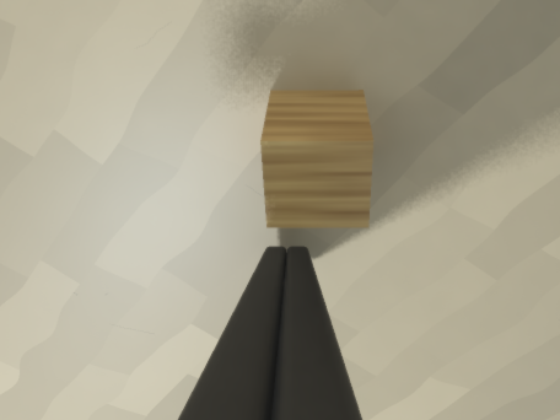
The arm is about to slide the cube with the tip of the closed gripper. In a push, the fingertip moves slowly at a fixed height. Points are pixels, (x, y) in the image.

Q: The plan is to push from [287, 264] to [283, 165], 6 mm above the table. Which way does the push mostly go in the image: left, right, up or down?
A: up

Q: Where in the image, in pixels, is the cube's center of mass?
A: [317, 155]

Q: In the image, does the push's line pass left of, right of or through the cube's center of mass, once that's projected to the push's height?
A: Left of it

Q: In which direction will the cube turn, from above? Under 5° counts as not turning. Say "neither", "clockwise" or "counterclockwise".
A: clockwise
